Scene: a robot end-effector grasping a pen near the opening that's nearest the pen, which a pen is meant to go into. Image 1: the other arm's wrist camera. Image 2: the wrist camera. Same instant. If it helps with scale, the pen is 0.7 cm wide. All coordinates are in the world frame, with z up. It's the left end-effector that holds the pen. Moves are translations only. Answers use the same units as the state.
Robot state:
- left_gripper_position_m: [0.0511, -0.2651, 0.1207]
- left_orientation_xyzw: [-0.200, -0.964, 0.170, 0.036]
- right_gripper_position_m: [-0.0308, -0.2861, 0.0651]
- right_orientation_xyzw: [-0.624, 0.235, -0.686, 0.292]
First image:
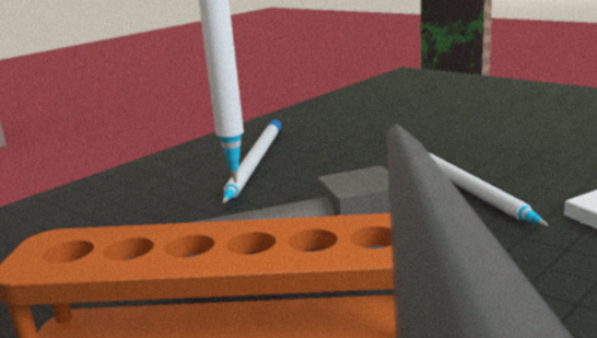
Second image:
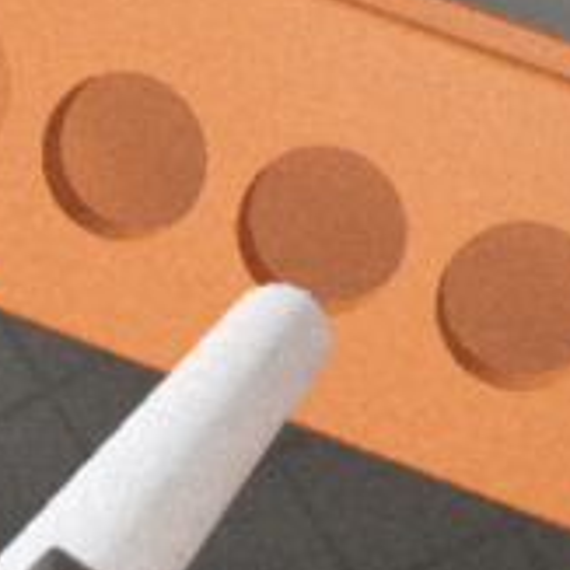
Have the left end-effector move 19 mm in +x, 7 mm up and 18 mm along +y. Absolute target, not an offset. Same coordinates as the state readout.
[0.0701, -0.2471, 0.1277]

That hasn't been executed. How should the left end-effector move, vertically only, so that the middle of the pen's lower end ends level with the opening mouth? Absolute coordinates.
[0.0511, -0.2651, 0.1031]
